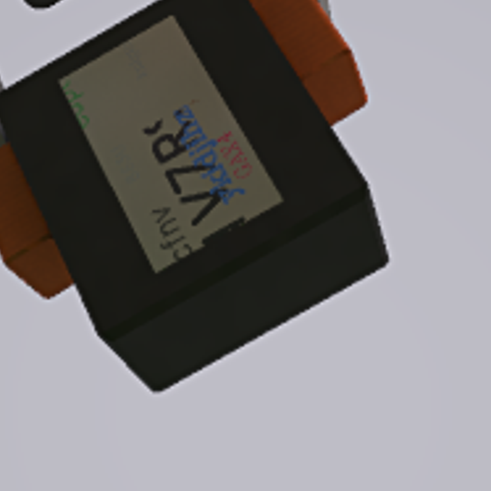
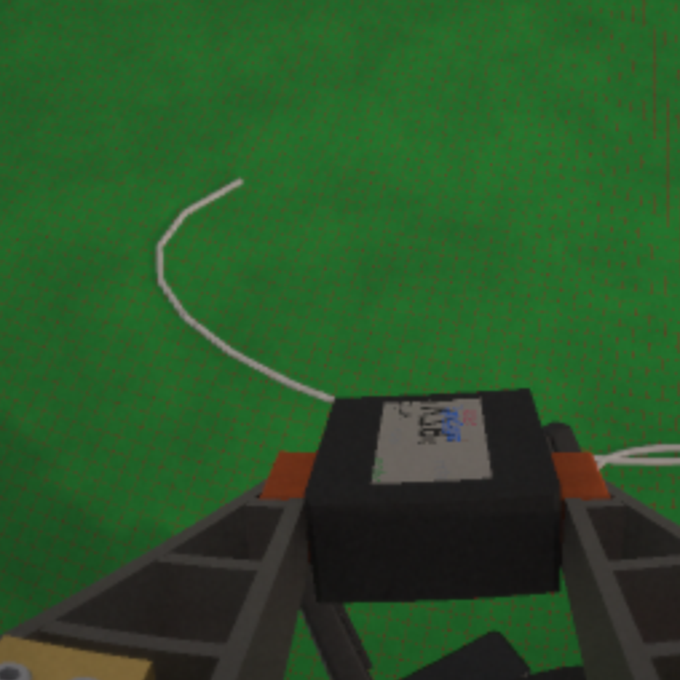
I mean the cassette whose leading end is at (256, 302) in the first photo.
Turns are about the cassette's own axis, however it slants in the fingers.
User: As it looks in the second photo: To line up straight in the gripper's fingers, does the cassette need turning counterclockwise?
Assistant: no
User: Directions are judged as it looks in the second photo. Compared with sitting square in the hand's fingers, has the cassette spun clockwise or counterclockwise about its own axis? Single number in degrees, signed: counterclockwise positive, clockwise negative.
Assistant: +3
